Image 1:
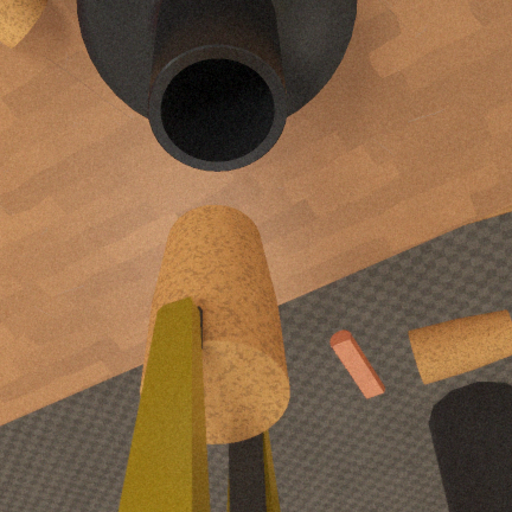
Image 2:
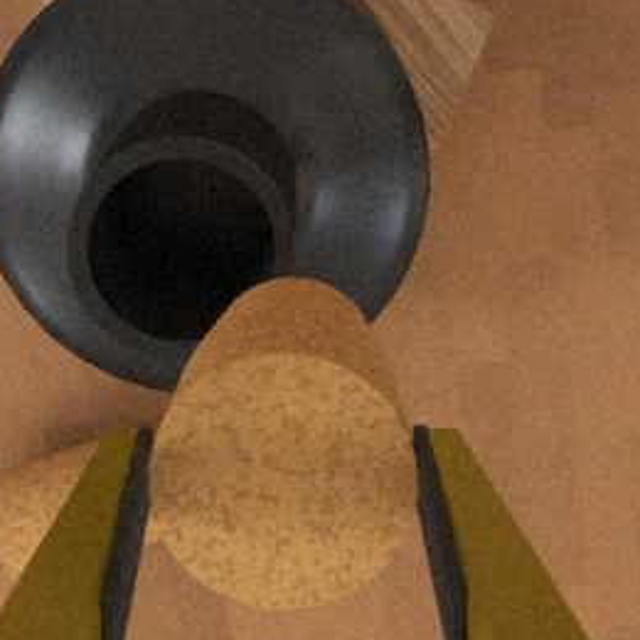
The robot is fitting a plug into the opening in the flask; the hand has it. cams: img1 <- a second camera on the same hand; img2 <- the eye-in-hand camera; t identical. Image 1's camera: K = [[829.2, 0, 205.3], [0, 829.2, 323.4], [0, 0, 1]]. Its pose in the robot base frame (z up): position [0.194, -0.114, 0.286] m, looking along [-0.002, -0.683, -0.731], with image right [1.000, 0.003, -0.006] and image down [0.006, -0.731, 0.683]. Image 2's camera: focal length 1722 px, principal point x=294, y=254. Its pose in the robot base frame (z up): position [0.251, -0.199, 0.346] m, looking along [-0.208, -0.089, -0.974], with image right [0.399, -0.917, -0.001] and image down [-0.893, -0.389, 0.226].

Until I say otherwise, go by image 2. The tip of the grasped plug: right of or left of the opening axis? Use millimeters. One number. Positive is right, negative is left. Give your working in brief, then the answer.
Leading end at x=293, y=357, opening at x=181, y=250
Gap along the axis ≈ 26.0 mm
Pushed straight in, it lands at x=293, y=303
Its miss has a component of 111.9 px right
Scale that way ≈ 7.34 px/mm
Offset = 111.9 / 7.34 = 15.2 mm
Final answer: 15.2

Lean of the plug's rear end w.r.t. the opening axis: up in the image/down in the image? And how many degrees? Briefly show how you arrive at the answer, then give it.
Leading end at x=293, y=357
30 mm back along its center line: x=286, y=435
If it were straight, that would be at x=292, y=438
The difference has a component of 2.8 px up in the image
At about 9.05 px/mm, that's 2.8 / 9.05 = 0.3 mm
Its rear end leans asin(0.3 / 30) = 1° that way, so its leading end points down in the image
Final answer: 1° up

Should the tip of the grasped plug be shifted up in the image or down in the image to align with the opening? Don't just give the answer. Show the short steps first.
Leading end at x=293, y=357, opening at x=181, y=250
Gap along the axis ≈ 26.0 mm
Pushed straight in, it lands at x=293, y=303
Its miss has a component of 52.1 px down in the image
Scale that way ≈ 7.13 px/mm
Offset = 52.1 / 7.13 = 7.3 mm
Final answer: up

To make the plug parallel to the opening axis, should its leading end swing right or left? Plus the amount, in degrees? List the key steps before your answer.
Leading end at x=293, y=357
30 mm back along its center line: x=286, y=435
If it were straight, that would be at x=292, y=438
The difference has a component of 6.1 px left
At about 9.53 px/mm, that's 6.1 / 9.53 = 0.6 mm
Its rear end leans asin(0.6 / 30) = 1° that way, so its leading end points right
Final answer: 1° left
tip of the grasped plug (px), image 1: x=214, y=243
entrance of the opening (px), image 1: x=217, y=112
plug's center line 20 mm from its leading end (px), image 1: x=214, y=304
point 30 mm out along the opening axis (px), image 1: x=218, y=188
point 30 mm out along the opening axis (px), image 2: x=164, y=307
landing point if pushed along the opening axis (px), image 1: x=214, y=176
